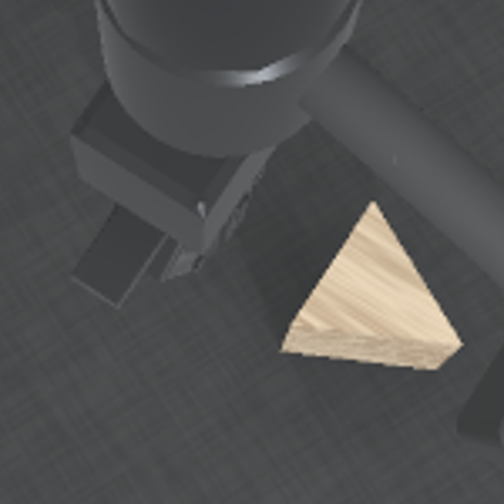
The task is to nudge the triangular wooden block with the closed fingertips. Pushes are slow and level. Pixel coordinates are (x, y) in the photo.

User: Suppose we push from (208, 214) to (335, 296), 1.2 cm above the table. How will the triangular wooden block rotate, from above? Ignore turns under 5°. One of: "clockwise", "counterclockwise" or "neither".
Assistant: neither
